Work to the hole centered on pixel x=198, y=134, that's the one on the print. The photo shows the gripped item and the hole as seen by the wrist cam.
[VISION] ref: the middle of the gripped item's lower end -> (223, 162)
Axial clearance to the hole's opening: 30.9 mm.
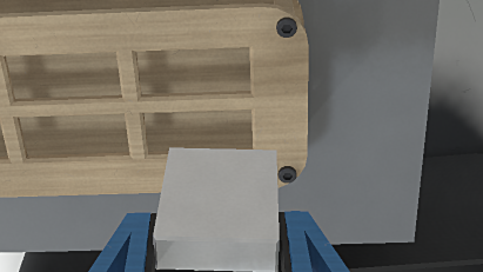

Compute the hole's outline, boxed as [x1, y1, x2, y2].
[142, 111, 253, 156]
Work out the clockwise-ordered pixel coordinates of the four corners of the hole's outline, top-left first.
(142, 114), (251, 111), (253, 153), (147, 156)
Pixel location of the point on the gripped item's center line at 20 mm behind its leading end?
(218, 221)
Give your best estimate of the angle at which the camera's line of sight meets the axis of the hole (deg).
34.0
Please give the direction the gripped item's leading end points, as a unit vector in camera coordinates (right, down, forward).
[0.05, -0.50, 0.87]
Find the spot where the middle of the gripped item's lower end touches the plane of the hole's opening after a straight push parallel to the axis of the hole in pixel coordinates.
(224, 92)
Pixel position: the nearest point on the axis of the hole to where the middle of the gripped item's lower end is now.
(193, 208)
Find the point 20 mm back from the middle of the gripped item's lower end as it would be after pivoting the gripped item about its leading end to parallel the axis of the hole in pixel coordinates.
(221, 221)
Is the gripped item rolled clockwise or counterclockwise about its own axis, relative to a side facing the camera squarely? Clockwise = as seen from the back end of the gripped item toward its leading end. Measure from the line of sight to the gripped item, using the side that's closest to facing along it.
counterclockwise
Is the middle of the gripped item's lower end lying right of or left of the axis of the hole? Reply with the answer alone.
right
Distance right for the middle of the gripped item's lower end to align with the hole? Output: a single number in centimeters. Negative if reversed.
-0.63
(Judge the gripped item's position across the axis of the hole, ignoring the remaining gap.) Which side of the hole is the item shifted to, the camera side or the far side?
The camera side, 13.5 mm.
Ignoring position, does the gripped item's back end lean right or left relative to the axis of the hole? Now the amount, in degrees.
1.9° left
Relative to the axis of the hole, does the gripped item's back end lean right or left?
left
